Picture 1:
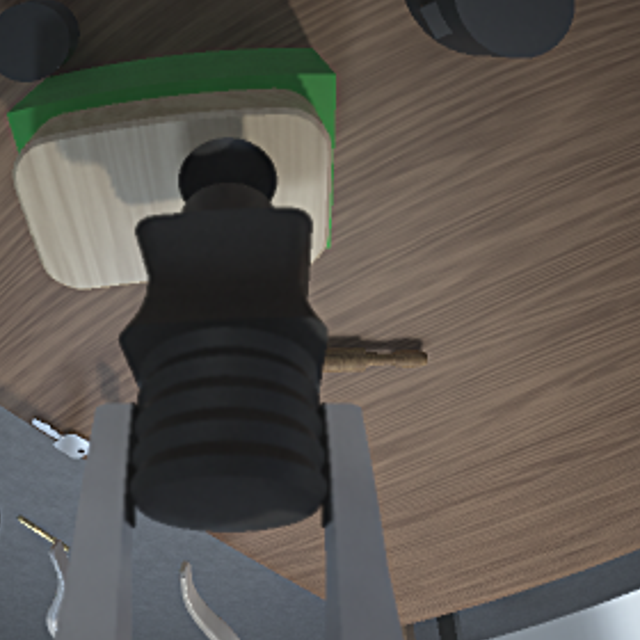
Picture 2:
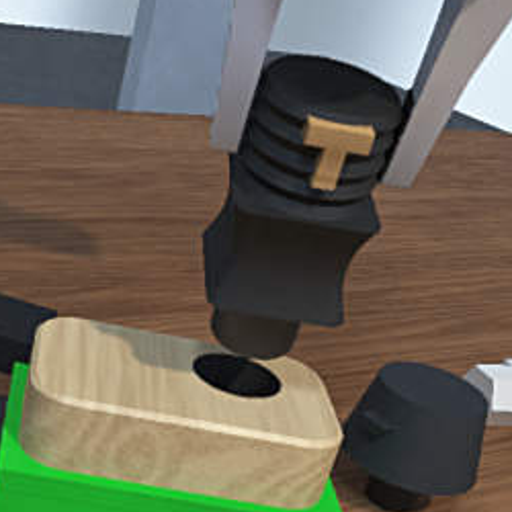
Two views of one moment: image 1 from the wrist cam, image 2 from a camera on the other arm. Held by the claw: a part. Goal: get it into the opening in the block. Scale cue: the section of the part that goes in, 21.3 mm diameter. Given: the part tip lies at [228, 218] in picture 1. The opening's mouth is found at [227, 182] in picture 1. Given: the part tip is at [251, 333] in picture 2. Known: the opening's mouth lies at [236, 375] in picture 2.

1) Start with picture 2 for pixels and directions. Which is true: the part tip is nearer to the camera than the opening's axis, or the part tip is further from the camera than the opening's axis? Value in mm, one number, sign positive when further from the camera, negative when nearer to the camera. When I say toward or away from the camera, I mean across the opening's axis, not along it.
-2.9
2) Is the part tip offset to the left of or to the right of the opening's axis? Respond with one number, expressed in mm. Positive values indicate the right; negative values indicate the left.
+0.5
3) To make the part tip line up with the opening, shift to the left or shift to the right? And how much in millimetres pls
Left, 0.5 mm
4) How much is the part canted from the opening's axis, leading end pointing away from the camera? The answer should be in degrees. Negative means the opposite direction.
+12
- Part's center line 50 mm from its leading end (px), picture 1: [228, 420]
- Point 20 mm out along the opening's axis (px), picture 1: [229, 221]
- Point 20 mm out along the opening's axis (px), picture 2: [258, 304]
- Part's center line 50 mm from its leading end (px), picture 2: [311, 152]
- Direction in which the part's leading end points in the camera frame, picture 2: [-0.17, 0.74, 0.65]
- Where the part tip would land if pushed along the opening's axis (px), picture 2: [237, 380]
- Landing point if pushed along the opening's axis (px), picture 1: [227, 192]
